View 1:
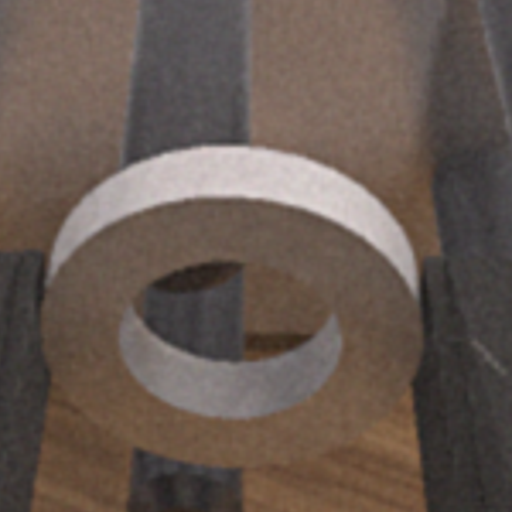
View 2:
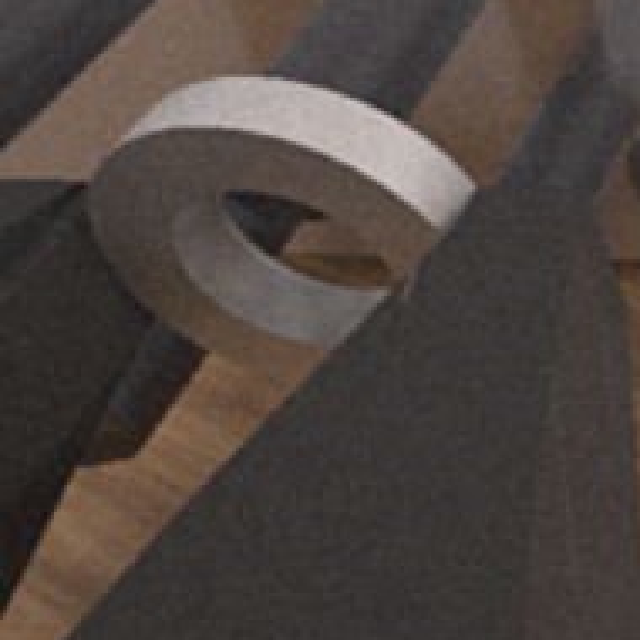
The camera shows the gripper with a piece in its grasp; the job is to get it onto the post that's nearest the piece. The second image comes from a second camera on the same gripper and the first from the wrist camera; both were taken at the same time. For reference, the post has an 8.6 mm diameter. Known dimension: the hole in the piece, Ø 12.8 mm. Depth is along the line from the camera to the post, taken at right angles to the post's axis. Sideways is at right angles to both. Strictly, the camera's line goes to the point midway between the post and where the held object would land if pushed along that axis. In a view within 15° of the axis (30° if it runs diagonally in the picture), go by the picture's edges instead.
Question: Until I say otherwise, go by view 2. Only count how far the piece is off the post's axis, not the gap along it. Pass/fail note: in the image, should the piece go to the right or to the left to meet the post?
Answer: To the left
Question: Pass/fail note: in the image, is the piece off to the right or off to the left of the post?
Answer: Off to the right
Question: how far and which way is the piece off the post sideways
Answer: 4 mm right
